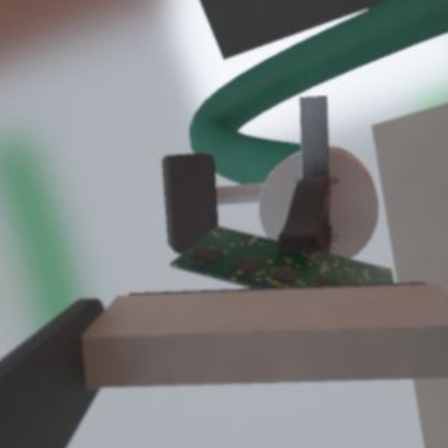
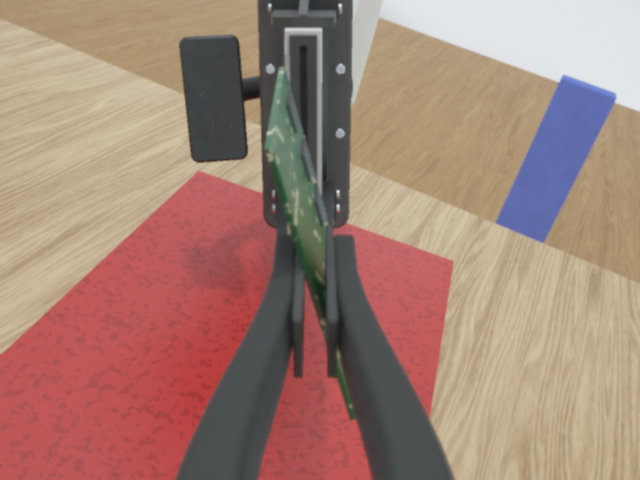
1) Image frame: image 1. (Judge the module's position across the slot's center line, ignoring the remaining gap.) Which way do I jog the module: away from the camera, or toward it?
toward
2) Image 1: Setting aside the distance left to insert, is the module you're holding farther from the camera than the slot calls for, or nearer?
Farther
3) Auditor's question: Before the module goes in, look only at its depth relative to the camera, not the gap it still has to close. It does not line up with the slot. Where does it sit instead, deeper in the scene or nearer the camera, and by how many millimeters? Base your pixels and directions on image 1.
Deeper in the scene, 3.7 mm
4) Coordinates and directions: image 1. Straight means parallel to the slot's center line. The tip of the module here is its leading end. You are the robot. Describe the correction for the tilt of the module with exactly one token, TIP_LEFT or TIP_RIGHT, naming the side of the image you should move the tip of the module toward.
TIP_RIGHT
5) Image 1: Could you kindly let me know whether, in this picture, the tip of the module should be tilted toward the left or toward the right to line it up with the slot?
The tip should be tilted toward the right.
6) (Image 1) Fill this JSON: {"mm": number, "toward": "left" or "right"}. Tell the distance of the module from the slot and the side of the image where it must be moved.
{"mm": 1.7, "toward": "left"}
